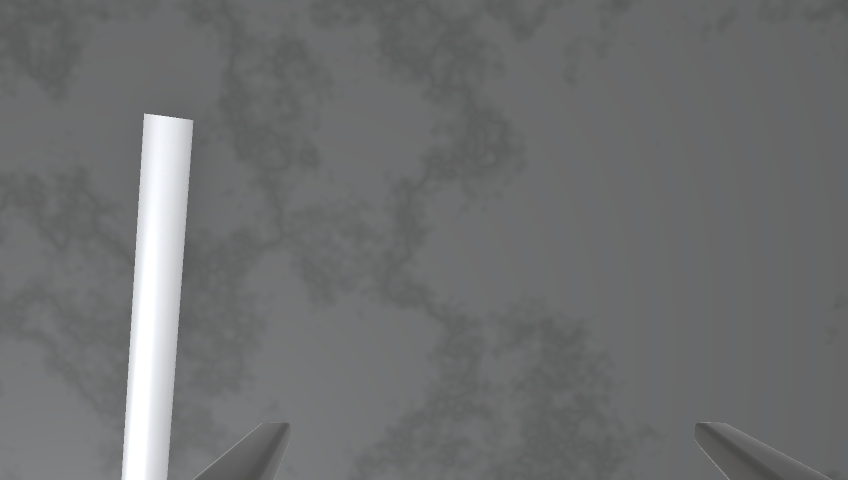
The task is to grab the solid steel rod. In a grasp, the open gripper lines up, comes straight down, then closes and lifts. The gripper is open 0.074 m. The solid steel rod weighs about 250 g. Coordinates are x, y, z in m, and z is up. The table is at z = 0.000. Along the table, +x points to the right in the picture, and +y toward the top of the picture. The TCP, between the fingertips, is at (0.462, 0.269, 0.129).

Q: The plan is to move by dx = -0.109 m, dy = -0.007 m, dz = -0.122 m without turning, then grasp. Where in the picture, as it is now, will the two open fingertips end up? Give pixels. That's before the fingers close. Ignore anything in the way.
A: (79, 303) and (269, 304)

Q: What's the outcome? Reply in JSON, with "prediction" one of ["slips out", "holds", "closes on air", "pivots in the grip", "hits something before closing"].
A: {"prediction": "holds"}

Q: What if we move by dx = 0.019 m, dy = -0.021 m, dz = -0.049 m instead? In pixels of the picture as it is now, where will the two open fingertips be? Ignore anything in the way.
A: (403, 420) and (674, 420)

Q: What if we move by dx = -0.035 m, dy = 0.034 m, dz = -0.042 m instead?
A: (181, 222) and (483, 224)

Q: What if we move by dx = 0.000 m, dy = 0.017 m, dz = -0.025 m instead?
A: (312, 307) and (645, 308)

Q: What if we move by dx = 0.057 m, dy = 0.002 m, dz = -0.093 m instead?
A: (516, 299) and (731, 299)
